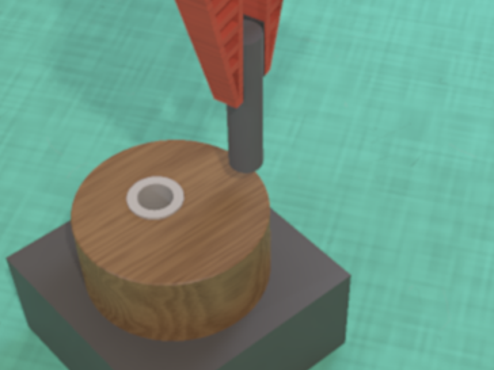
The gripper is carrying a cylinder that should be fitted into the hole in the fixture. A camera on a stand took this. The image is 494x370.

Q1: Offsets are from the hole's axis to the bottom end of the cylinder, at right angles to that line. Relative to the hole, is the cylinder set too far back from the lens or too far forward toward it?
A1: Too far back from the lens, 6.5 mm.
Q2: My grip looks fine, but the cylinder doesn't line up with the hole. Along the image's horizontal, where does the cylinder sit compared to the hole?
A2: To the right of it.
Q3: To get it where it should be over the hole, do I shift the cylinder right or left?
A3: left
